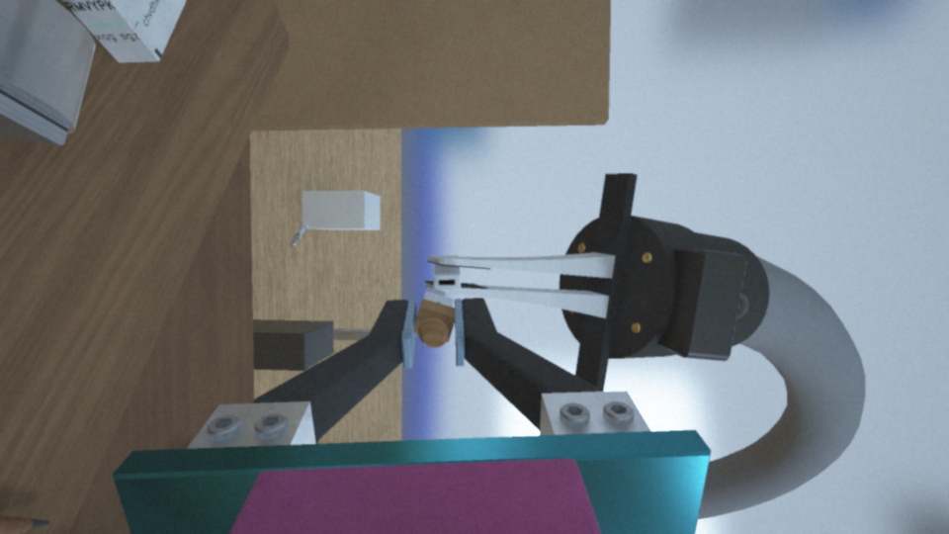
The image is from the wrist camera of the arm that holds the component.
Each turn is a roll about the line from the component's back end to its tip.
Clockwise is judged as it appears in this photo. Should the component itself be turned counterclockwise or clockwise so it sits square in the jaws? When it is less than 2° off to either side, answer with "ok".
counterclockwise
